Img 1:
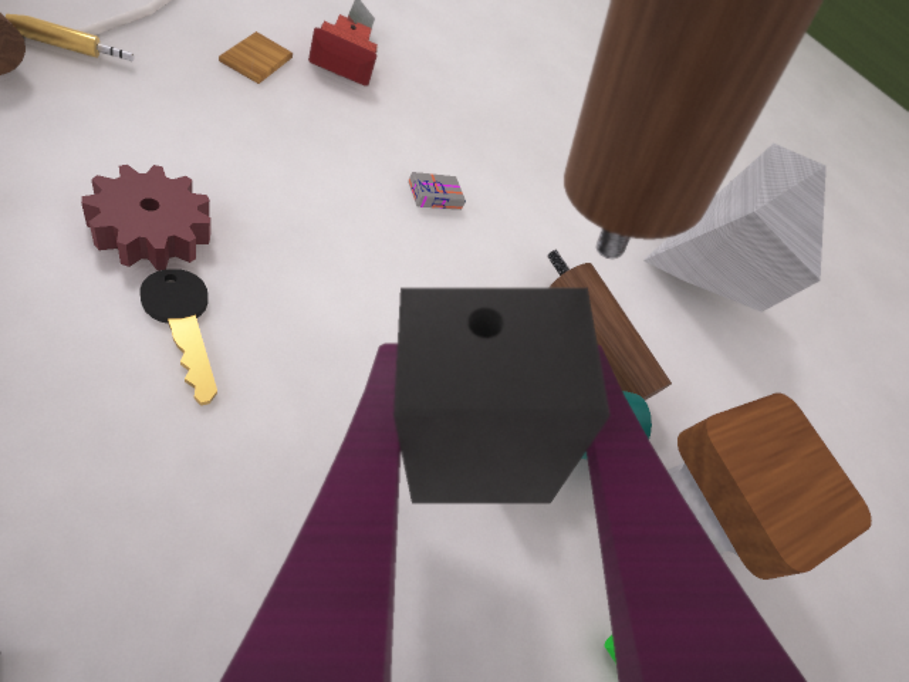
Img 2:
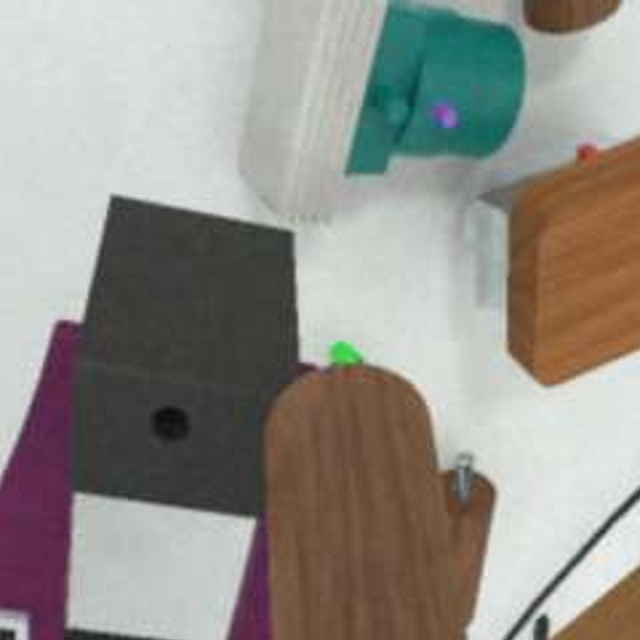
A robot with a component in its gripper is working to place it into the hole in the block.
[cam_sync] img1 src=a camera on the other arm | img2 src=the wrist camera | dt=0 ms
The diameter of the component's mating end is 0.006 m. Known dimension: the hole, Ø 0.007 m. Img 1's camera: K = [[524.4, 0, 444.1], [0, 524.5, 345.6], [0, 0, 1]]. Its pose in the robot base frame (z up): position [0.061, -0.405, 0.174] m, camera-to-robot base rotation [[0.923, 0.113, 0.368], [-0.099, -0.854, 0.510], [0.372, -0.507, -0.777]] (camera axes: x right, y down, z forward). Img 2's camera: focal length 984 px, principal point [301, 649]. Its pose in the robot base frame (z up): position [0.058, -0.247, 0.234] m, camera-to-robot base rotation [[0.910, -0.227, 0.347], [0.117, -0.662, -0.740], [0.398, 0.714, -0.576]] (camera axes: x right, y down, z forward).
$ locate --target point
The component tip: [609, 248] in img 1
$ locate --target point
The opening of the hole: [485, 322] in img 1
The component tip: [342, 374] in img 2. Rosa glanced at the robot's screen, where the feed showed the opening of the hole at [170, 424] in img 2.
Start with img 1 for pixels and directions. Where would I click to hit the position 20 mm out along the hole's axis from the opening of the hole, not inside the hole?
[494, 254]
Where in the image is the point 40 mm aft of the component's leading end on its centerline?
[686, 57]
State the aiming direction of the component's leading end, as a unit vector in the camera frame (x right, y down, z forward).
[0.00, 0.51, 0.86]
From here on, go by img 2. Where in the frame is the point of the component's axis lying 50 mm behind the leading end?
[364, 591]
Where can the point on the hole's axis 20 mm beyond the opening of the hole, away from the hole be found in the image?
[163, 499]
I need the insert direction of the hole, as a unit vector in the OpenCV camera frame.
[-0.03, -0.75, 0.66]
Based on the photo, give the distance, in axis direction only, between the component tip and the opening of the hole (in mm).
2.3 mm
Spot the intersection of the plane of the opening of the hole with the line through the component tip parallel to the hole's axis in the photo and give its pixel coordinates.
[341, 366]
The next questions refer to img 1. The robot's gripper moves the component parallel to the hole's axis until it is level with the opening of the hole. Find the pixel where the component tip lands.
[606, 256]
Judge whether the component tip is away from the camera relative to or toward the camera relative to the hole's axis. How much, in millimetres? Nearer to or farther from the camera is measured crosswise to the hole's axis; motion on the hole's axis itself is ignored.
Away, 24.0 mm
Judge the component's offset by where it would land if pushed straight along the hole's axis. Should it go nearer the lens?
Yes
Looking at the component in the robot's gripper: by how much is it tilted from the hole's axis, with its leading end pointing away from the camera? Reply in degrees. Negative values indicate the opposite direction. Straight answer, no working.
0
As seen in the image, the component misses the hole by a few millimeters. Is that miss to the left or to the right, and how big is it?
To the right, 19.6 mm
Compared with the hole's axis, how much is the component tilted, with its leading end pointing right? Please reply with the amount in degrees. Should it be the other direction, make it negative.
0
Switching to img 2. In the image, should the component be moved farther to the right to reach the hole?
No
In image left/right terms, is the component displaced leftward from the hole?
No
